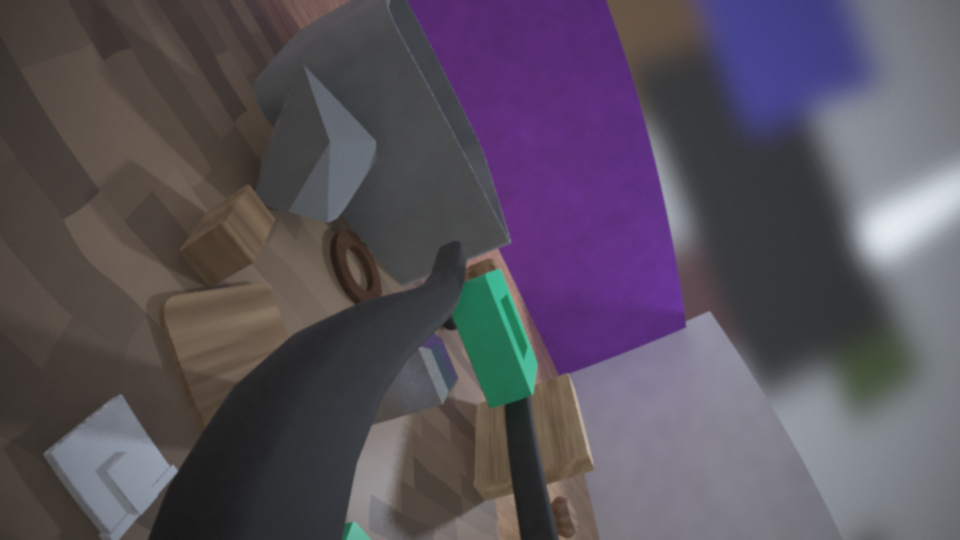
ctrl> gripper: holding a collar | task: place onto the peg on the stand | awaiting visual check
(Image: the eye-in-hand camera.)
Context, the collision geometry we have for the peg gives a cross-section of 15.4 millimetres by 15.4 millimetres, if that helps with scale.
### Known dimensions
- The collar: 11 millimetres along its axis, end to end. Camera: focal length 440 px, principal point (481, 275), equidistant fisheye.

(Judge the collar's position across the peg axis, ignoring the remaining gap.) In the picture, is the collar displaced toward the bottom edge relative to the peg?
No

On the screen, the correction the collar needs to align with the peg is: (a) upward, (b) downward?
(b) downward

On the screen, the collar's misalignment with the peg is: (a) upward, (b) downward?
(a) upward

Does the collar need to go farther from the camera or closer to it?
Closer to the camera, by 6.4 mm.

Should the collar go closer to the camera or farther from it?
Closer
